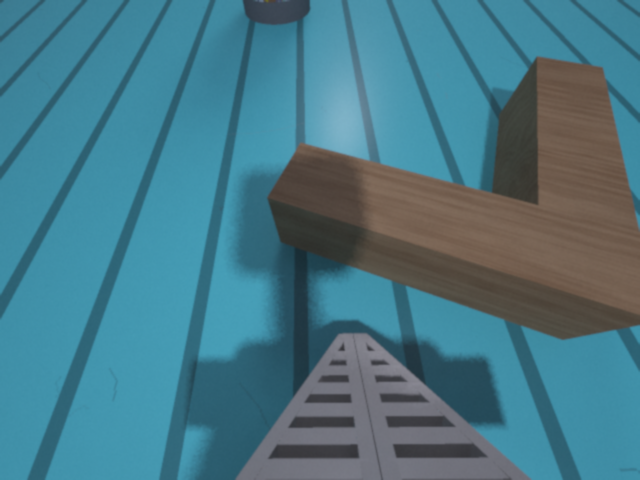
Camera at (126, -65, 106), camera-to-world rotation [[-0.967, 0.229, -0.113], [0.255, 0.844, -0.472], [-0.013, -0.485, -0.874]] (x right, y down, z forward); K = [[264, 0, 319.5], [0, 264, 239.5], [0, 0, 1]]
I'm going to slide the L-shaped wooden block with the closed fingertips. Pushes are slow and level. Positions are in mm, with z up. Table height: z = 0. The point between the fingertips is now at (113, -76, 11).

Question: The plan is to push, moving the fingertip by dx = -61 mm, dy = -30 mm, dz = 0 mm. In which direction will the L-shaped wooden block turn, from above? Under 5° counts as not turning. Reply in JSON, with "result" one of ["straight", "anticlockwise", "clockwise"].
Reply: {"result": "straight"}
